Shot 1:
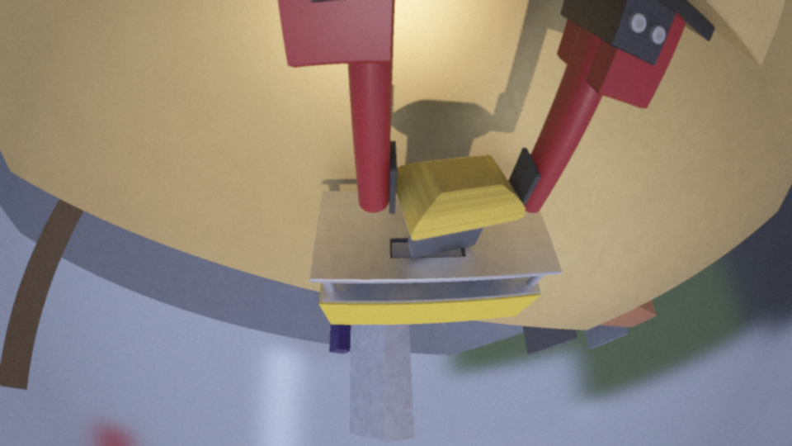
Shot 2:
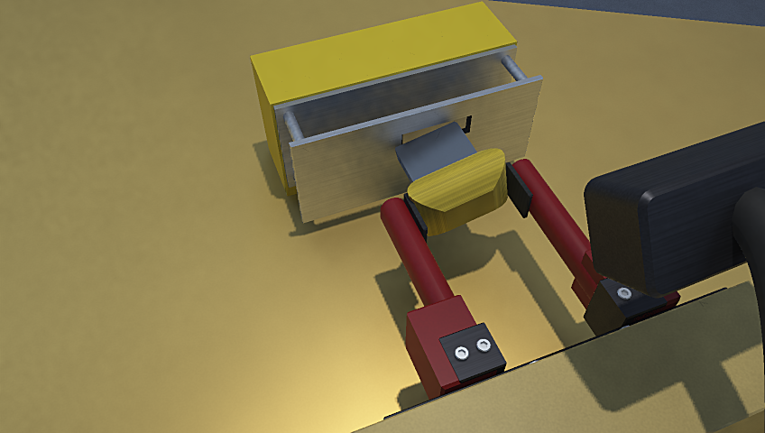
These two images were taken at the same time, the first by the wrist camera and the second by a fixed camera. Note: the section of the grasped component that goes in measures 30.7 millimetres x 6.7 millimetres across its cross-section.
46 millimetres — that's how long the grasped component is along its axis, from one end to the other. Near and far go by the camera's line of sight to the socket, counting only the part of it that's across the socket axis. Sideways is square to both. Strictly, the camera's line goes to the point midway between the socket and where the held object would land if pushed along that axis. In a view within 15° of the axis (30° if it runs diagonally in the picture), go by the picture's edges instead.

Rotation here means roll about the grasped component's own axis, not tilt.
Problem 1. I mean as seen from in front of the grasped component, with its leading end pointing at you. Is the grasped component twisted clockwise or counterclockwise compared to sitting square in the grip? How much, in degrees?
Clockwise, 12 degrees
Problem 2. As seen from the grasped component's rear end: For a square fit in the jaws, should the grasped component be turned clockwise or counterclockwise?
Clockwise
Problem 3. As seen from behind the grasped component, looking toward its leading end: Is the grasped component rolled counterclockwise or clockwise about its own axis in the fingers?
Counterclockwise
